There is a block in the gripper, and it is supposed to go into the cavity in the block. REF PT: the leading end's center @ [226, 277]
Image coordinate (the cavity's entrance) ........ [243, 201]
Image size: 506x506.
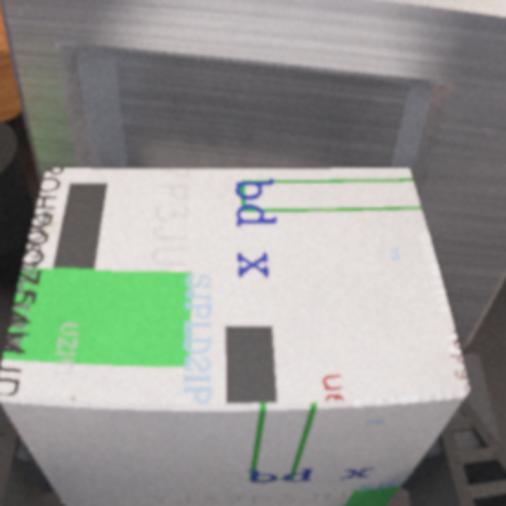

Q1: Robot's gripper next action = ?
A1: Swing the block's rear end 10 degrees left, pivoting on its leading end. Move the block 8.4 mm toward the camera. Then push it straight in.
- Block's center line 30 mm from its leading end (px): [229, 457]
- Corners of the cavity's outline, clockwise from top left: [70, 54], [435, 93], [372, 307], [108, 272]
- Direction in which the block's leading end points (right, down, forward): [0.00, -0.65, 0.76]
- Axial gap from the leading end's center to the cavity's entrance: 8.9 mm
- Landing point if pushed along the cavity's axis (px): [234, 234]
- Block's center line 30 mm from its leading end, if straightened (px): [189, 454]
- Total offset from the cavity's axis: 8.4 mm
